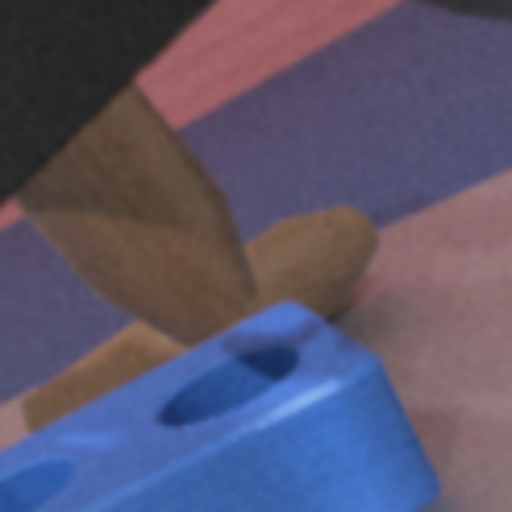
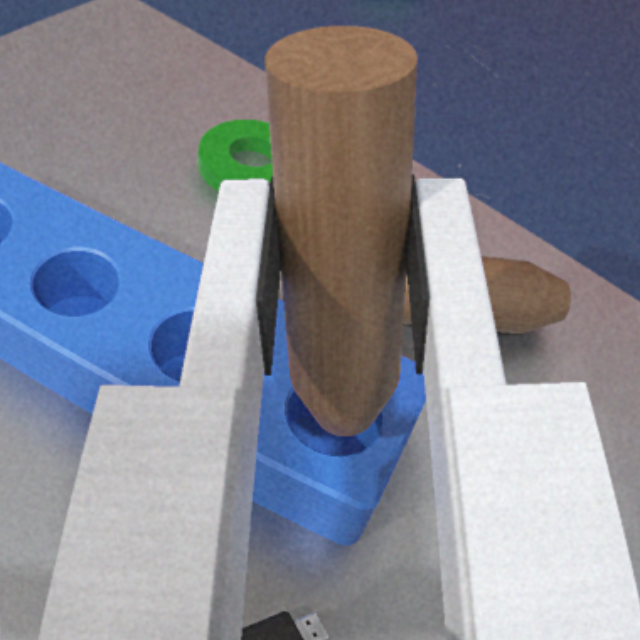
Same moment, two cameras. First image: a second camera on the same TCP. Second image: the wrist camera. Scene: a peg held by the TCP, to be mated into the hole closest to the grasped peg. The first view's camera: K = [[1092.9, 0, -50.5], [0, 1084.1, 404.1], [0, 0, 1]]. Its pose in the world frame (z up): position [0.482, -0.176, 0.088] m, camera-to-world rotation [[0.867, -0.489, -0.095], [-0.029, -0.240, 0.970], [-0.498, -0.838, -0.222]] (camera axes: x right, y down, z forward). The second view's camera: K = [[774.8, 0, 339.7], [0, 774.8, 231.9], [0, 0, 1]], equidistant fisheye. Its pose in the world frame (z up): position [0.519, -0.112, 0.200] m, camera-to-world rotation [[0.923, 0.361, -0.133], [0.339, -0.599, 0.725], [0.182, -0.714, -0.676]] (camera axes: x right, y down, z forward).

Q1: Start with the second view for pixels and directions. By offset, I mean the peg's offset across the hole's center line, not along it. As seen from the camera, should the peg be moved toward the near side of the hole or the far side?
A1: far
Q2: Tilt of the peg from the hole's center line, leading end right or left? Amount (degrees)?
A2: 12 degrees right
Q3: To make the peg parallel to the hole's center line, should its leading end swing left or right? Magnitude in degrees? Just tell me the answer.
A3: 12 degrees left
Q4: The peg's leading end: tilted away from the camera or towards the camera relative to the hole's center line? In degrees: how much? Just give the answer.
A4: 1 degree towards
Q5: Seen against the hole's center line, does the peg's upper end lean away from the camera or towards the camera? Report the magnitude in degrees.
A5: 1 degree away
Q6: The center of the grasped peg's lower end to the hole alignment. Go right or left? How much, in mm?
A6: 2.4 mm left
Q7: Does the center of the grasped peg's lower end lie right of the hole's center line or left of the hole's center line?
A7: Right
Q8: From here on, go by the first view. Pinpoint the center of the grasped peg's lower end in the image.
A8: [219, 314]
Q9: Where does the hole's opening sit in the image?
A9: [225, 383]
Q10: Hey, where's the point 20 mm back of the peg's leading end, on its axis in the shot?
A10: [141, 223]
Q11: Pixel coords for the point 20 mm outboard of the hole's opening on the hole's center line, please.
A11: [173, 284]
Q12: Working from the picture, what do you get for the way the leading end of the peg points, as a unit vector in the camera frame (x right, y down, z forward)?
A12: [0.67, 0.72, 0.19]
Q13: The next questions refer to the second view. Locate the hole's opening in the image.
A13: [335, 412]
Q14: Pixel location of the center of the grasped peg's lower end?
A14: [345, 412]
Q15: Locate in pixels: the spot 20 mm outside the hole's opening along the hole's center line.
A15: [349, 369]
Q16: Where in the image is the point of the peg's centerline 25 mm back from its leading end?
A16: [344, 344]
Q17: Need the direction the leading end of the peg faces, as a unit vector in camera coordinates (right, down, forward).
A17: [0.01, 0.78, 0.63]
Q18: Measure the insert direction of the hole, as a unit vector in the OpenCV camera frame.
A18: [-0.18, 0.71, 0.68]
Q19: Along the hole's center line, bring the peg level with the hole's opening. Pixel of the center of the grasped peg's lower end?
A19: [335, 439]
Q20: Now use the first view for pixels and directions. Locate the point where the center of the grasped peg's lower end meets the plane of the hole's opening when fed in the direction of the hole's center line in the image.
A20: [255, 384]
